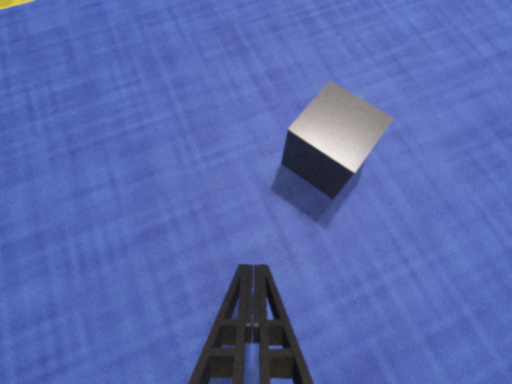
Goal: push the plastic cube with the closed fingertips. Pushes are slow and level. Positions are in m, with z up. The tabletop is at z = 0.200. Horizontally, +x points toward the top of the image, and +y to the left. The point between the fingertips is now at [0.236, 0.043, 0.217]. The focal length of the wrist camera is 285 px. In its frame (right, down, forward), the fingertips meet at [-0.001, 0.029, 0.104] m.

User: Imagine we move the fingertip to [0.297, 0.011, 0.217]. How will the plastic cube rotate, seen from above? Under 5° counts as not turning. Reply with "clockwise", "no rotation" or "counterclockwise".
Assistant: clockwise

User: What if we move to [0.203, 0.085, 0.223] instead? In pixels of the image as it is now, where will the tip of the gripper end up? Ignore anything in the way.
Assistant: [113, 382]

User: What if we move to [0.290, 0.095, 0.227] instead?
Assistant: [123, 128]
